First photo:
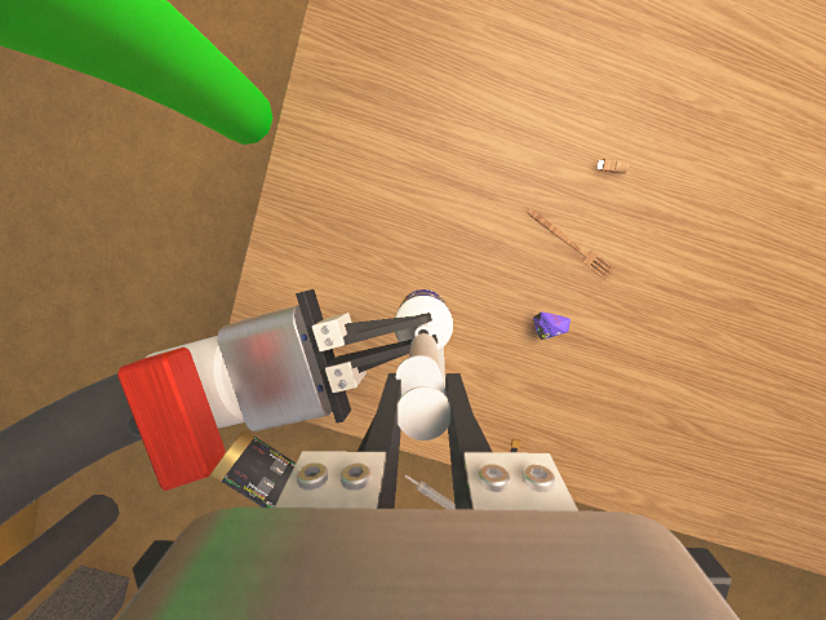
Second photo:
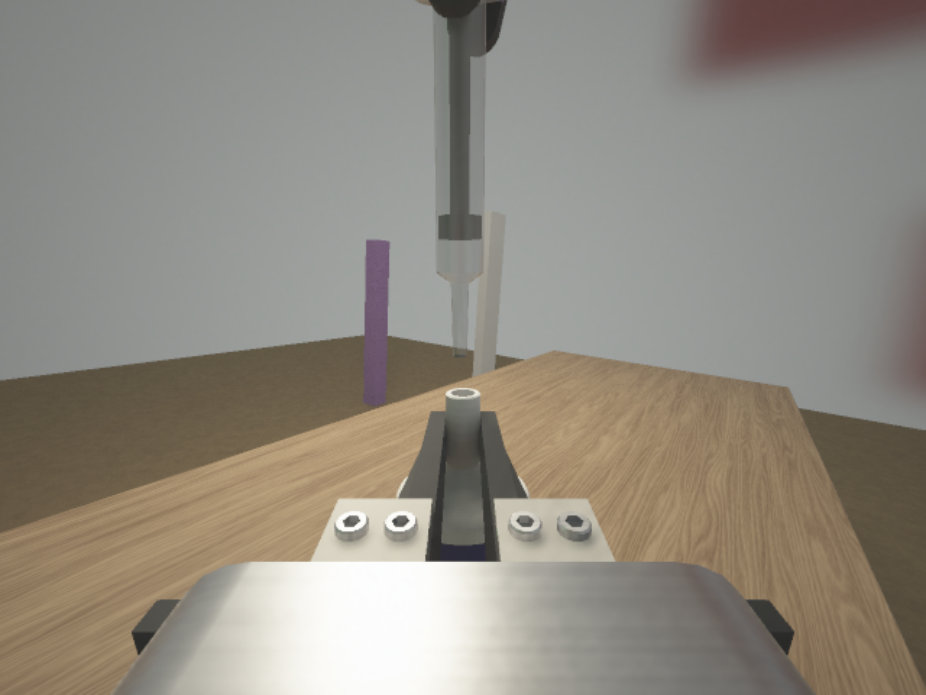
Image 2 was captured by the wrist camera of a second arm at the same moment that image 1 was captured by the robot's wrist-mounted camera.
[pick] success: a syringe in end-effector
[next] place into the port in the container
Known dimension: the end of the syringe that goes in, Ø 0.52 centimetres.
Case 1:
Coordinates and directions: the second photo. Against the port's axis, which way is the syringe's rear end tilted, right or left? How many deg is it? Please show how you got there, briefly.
Tip at [460, 356]
50 mm back along its center line: [459, 175]
If it were straight, that would be at [459, 175]
The difference has a component of 0.0 px right
At about 3.7 px/mm, that's 0.0 / 3.7 = 0.0 mm
Its rear end leans asin(0.0 / 50) = 0° that way
Answer: 0 deg

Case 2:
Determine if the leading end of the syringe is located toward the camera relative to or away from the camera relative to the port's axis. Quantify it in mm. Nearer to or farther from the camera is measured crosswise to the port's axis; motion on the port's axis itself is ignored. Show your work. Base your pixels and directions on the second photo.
Tip at [460, 356], port at [463, 392]
Gap along the axis ≈ 11.1 mm
Pushed straight in, it lands at [460, 392]
Its miss has a component of 0.5 px away from the camera
Scale that way ≈ 1.01 px/mm
Offset = 0.5 / 1.01 = 0.5 mm
Answer: Away, 0.5 mm
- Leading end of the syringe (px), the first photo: [423, 337]
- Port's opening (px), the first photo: [423, 334]
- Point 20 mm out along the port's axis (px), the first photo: [423, 341]
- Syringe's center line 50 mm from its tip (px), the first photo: [423, 359]
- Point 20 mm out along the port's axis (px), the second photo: [463, 326]
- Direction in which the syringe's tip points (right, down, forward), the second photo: [0.00, 0.98, 0.20]
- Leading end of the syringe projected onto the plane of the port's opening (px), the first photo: [423, 333]
